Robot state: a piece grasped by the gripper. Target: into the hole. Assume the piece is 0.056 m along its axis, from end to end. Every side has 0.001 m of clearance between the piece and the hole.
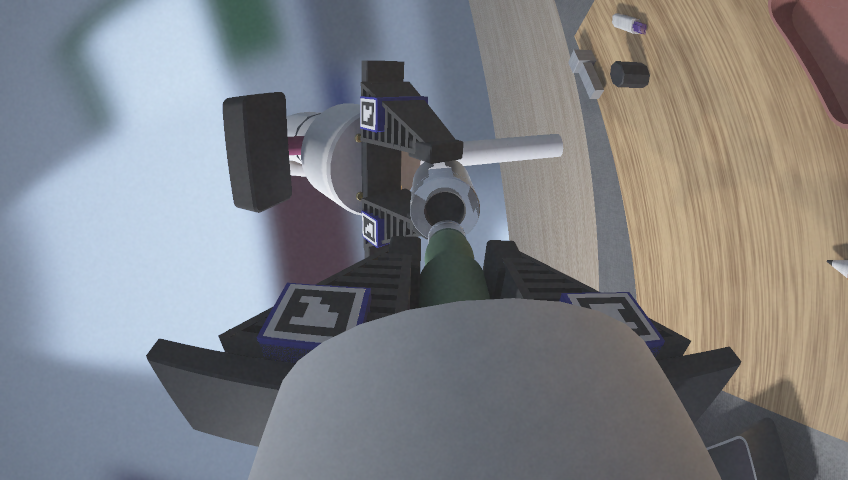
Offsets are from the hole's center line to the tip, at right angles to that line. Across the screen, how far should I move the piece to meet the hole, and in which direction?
1 mm to the right
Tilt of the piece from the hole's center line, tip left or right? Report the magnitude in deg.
0.0 deg
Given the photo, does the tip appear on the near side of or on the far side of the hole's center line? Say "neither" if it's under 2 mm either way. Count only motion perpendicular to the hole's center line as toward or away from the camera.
far side
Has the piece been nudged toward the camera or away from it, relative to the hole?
Away from it
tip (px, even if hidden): [446, 234]
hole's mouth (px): [445, 211]
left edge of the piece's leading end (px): [431, 235]
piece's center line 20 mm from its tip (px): [449, 262]
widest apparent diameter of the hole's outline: 39 px
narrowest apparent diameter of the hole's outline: 36 px
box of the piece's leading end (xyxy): [431, 220, 461, 247]
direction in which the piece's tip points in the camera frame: [0.00, -0.46, 0.89]
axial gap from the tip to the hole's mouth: 11 mm
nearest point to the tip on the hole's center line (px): [446, 223]
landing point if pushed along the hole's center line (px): [444, 221]
